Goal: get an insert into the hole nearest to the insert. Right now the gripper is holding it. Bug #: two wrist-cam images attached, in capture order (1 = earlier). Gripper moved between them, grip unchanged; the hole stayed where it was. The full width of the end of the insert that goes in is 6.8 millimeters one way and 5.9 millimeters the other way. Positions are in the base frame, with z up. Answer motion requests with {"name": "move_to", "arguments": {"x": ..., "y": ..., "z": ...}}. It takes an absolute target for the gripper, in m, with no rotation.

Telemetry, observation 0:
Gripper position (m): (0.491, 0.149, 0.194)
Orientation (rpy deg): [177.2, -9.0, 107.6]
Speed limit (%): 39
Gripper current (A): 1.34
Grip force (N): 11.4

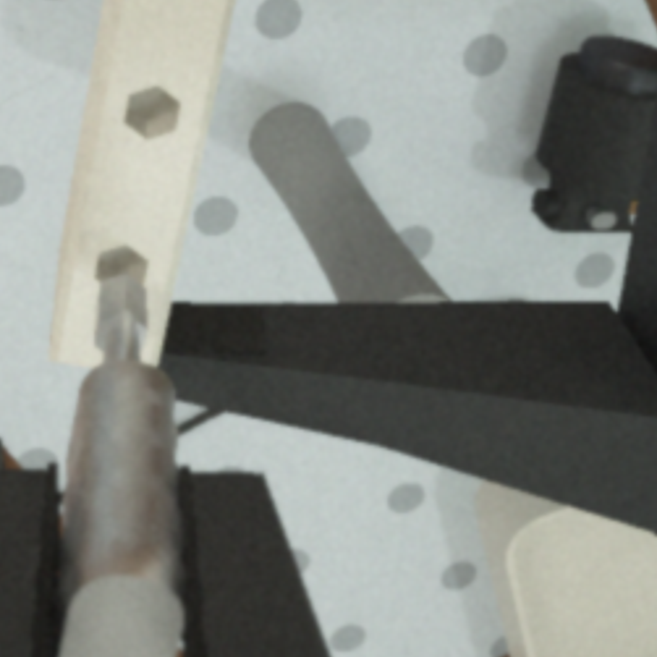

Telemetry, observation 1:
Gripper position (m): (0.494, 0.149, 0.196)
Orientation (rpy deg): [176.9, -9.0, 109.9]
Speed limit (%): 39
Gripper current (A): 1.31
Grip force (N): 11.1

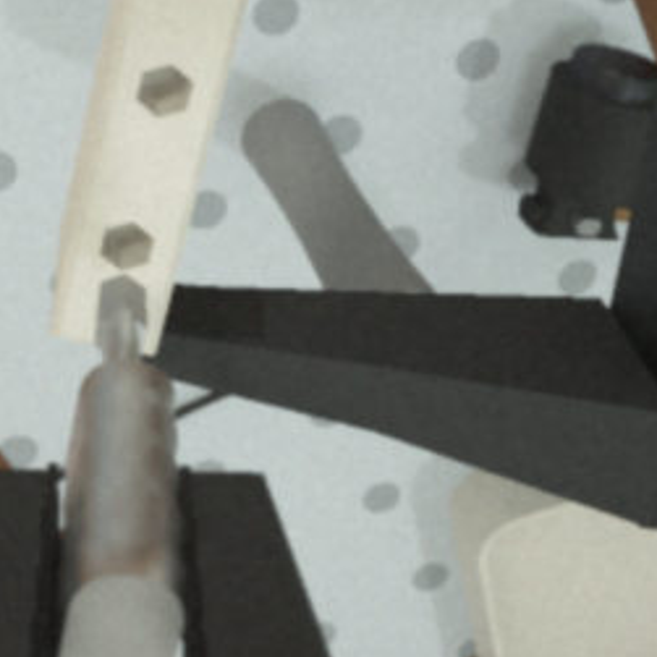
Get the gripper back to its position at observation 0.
{"name": "move_to", "arguments": {"x": 0.491, "y": 0.149, "z": 0.194}}
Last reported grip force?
11.1 N
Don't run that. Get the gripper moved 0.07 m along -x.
{"name": "move_to", "arguments": {"x": 0.424, "y": 0.149, "z": 0.196}}
